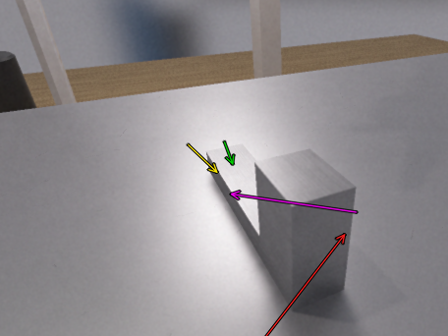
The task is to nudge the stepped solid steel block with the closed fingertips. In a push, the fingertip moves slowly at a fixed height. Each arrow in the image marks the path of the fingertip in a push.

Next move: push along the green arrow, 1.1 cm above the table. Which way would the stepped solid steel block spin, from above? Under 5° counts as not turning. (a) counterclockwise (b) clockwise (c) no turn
c
